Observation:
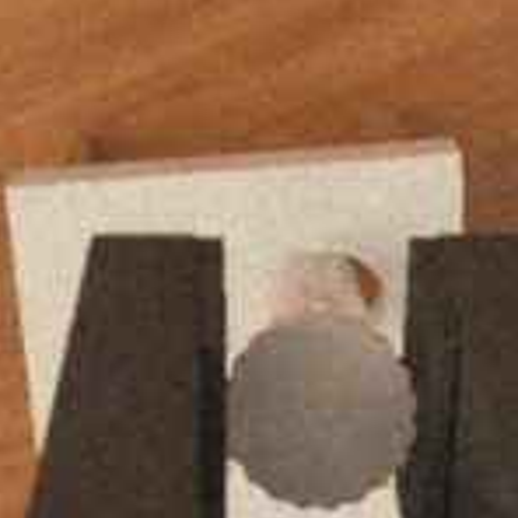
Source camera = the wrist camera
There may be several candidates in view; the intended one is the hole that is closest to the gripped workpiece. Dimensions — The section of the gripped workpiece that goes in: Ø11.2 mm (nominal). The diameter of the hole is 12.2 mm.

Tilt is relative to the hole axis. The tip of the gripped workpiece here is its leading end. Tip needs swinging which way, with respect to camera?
Toward the camera.
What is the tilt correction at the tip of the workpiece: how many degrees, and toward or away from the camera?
13° toward the camera
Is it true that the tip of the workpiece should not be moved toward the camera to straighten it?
No
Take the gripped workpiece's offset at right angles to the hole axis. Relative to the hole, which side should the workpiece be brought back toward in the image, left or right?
Right
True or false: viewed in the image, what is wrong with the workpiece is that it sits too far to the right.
False
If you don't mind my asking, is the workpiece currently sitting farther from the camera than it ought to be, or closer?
closer
